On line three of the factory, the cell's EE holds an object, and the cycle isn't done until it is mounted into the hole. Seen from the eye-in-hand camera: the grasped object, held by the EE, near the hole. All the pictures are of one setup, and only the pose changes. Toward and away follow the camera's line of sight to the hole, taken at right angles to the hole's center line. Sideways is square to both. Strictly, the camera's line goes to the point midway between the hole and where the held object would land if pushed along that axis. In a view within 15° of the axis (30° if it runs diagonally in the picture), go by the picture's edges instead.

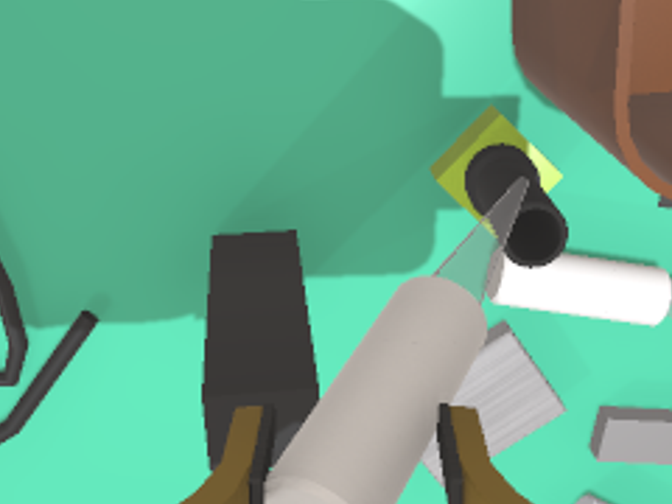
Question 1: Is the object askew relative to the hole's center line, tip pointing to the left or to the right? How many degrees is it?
24 degrees right

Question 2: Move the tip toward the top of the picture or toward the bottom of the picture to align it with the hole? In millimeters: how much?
14 mm down

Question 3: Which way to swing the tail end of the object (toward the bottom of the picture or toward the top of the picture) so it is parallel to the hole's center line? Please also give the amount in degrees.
17 degrees up
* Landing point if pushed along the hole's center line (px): (514, 169)
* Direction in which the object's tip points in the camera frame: [0.41, -0.58, 0.70]

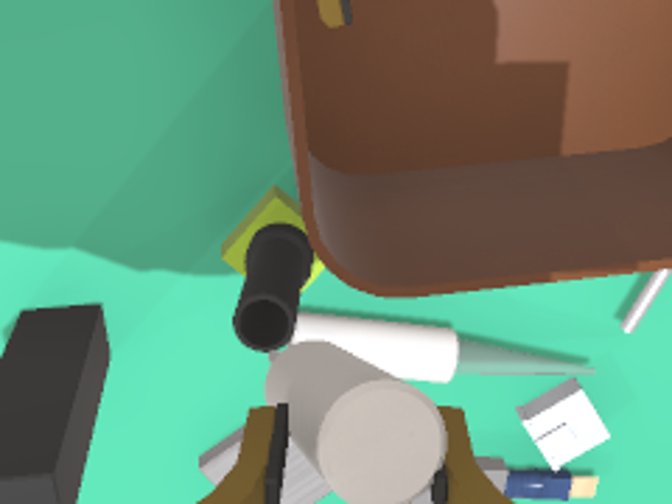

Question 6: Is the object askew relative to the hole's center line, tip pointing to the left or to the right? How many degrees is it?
9 degrees left

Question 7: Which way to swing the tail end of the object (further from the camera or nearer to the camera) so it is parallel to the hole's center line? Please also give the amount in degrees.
17 degrees further
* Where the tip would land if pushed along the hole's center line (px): (278, 326)
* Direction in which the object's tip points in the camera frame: [-0.22, -0.11, 0.97]

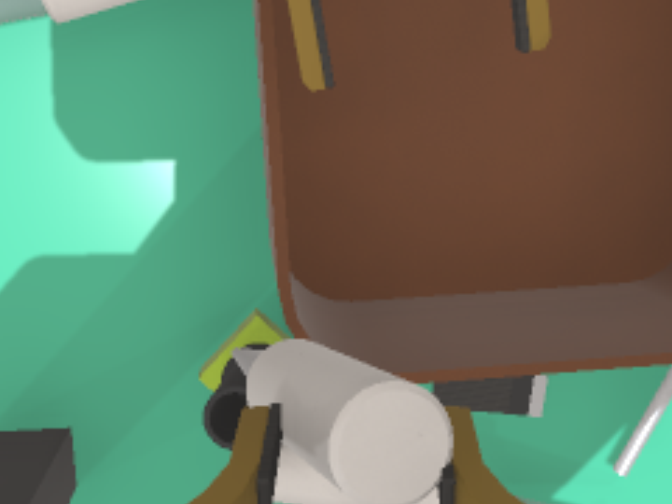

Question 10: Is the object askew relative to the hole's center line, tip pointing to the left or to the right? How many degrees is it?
18 degrees left

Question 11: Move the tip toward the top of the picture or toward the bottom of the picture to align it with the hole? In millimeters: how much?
15 mm down

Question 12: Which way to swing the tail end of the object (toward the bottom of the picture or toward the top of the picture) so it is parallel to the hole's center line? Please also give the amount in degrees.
1 degree down
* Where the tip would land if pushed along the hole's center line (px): (238, 350)
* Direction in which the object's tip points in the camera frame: [-0.31, -0.12, 0.94]

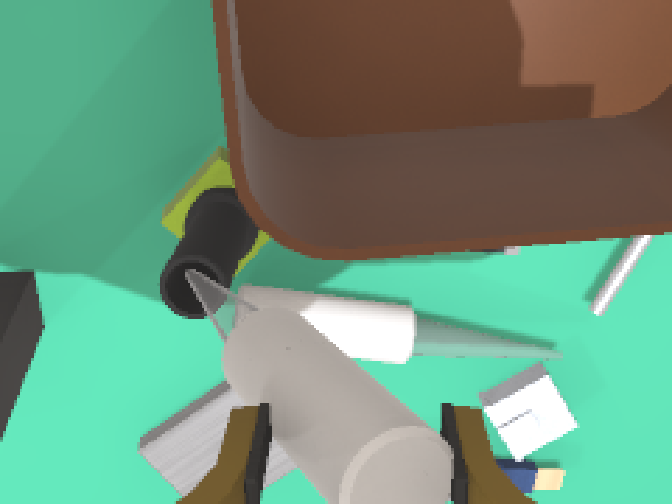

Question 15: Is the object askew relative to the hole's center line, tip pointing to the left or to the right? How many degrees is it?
22 degrees left

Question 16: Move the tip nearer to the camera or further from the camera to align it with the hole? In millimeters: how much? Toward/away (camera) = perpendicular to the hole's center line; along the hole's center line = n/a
4 mm further
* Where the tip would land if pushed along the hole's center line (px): (193, 267)
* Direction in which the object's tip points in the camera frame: [-0.42, -0.35, 0.84]

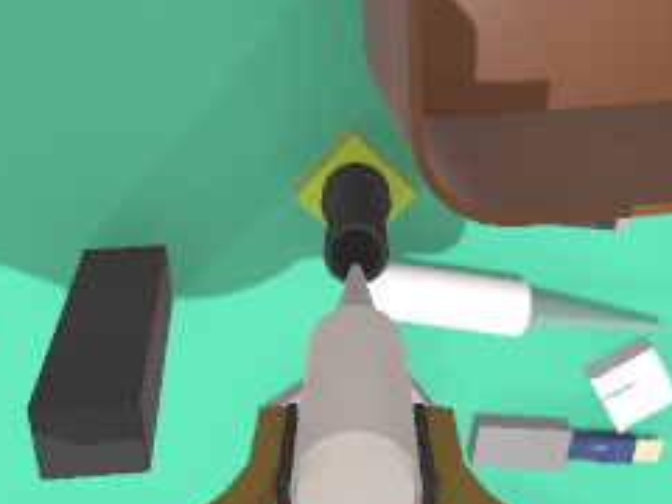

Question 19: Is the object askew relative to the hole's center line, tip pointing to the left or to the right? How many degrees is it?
0 degrees

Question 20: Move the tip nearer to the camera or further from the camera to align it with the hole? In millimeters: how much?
0 mm

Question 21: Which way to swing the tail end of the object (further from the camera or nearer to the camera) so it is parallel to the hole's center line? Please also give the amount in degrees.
0 degrees
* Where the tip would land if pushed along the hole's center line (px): (356, 254)
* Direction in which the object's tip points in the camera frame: [0.00, -0.37, 0.93]

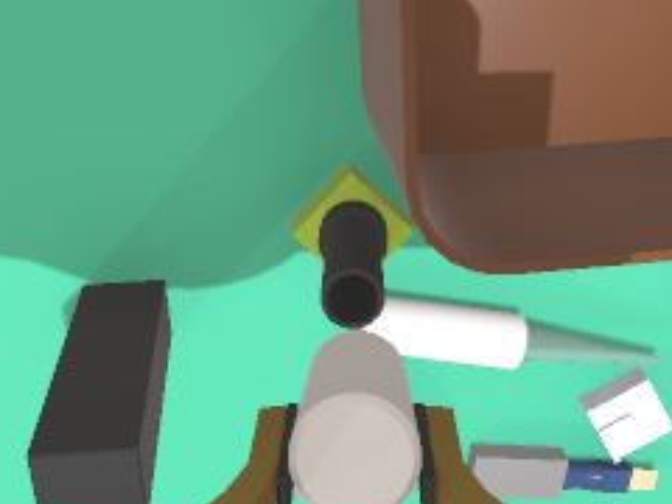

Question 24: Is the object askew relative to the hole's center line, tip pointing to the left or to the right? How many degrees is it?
1 degree right

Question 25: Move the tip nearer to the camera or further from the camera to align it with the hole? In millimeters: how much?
4 mm nearer

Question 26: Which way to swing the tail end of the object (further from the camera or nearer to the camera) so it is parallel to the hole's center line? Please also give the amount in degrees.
11 degrees further
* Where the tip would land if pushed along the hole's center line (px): (359, 316)
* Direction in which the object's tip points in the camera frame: [0.01, -0.18, 0.98]

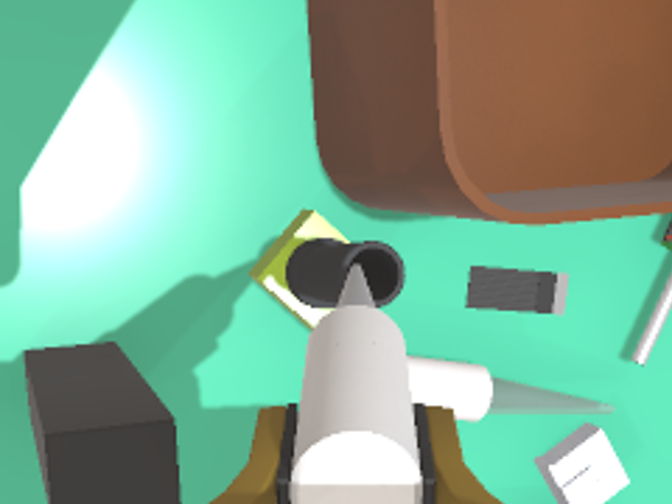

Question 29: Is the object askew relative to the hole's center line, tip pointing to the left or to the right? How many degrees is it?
13 degrees right

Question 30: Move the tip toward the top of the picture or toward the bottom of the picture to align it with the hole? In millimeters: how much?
1 mm down

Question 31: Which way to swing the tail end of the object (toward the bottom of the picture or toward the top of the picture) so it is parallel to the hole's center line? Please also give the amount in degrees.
17 degrees up
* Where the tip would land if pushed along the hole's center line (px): (353, 269)
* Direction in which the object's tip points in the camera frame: [0.00, -0.37, 0.93]

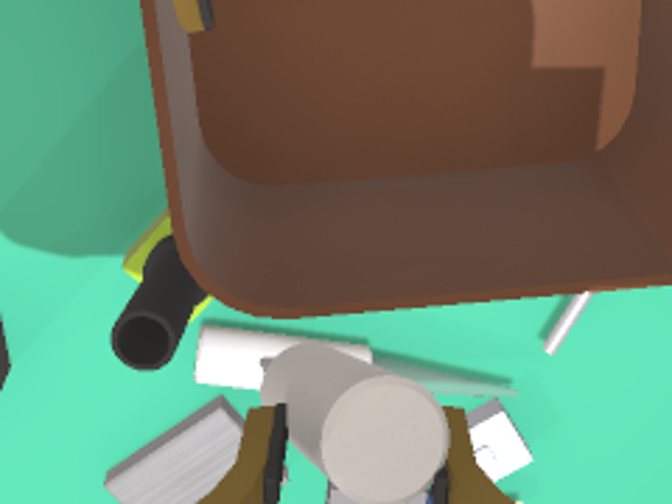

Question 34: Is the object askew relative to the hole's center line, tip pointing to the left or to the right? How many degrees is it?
7 degrees left

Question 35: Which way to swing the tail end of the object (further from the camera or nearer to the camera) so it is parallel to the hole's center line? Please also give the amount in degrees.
20 degrees further
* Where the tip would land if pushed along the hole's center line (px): (266, 352)
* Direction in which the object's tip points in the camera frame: [-0.25, -0.09, 0.96]
